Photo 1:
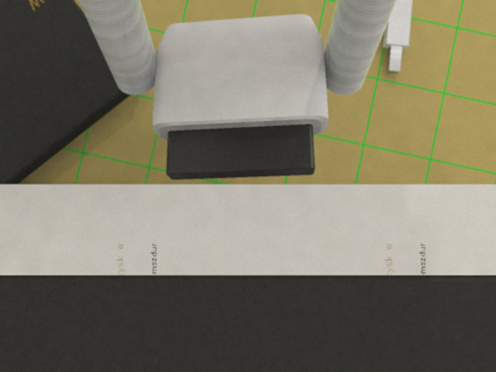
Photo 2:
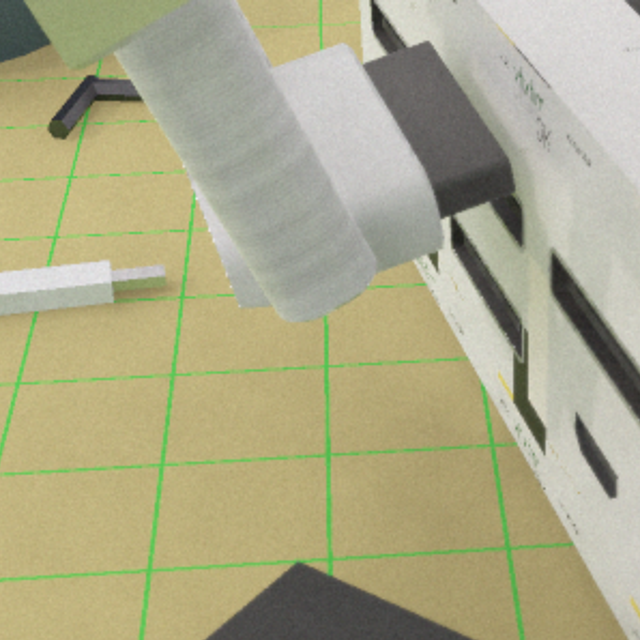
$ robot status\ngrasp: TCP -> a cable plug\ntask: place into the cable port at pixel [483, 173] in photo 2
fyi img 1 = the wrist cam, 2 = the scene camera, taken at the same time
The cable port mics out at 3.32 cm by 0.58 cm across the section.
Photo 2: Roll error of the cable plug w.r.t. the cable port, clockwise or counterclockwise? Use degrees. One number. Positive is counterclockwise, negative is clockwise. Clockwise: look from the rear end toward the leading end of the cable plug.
-5.7
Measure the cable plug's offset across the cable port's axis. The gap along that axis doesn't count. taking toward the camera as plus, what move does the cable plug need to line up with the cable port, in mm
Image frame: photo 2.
-7.4 mm
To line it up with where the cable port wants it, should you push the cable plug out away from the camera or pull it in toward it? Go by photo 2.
Push out
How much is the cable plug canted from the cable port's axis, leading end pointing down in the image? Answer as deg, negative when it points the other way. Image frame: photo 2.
-11.2
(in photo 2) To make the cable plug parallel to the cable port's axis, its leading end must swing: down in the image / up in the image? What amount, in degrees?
down, 11.2°
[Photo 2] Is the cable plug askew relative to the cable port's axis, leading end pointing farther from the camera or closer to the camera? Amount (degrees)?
closer, 4.9°
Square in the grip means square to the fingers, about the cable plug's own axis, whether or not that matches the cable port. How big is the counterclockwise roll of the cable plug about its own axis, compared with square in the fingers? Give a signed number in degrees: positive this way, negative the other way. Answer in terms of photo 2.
-5.8
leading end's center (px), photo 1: [240, 174]
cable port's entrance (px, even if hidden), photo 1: [254, 187]
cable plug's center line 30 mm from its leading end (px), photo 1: [239, 53]
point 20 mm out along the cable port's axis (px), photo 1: [253, 107]
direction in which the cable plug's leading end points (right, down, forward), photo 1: [0.01, 0.97, -0.24]
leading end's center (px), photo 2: [470, 112]
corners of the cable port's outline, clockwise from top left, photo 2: [447, 103], [523, 209], [523, 250], [448, 142]
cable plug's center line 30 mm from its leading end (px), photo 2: [247, 193]
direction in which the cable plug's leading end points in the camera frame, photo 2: [0.93, -0.36, 0.09]
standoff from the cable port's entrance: 2.6 mm
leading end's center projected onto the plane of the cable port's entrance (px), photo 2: [490, 109]
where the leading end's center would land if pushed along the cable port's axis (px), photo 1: [240, 186]
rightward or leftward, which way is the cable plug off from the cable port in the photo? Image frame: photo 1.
leftward
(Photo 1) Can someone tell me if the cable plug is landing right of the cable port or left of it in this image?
It's landing left of it.
